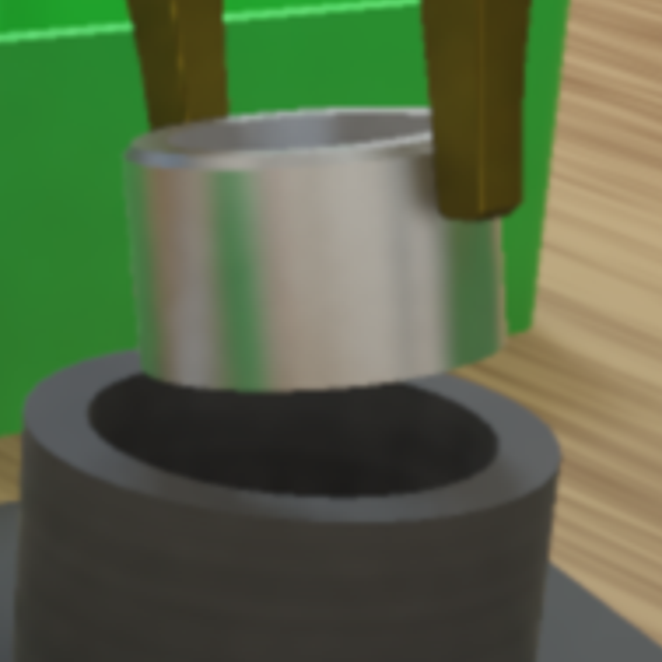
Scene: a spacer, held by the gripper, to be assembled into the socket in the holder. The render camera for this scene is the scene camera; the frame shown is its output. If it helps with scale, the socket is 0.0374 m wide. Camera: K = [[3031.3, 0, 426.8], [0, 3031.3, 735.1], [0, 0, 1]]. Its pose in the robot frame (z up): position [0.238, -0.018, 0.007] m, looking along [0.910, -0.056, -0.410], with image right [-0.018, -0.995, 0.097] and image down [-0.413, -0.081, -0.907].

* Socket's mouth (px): (294, 425)
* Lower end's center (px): (323, 351)
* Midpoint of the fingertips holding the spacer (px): (330, 202)
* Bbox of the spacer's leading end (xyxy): [140, 316, 505, 390]
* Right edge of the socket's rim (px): (499, 444)
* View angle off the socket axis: 71°
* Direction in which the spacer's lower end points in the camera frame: [0.06, 0.95, 0.31]
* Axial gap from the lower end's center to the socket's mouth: 7.9 mm
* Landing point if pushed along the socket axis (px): (316, 435)
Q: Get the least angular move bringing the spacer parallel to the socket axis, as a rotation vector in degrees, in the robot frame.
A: [9, -6, 0]
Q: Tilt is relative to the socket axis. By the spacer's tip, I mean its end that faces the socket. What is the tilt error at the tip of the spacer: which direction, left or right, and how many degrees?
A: Right, 9°
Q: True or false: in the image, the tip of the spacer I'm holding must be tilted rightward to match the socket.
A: False
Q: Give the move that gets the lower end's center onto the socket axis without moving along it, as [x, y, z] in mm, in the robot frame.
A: [2.2, 2.0, 0.0]
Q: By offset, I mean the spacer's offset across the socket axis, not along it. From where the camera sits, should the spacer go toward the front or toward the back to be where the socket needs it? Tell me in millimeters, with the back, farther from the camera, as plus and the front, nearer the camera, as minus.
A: +2.1 mm
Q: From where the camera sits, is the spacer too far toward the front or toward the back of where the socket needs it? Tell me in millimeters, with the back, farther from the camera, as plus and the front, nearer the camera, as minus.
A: -2.1 mm
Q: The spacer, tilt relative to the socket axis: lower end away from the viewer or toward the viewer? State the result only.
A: Toward
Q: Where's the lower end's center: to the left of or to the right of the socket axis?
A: Right
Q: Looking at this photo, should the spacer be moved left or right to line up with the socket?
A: It should be moved left.
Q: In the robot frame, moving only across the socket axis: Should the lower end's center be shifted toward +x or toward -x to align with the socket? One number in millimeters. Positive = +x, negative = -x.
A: 2.2
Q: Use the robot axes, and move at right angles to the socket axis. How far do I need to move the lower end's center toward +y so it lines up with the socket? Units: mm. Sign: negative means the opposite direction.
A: 2.0
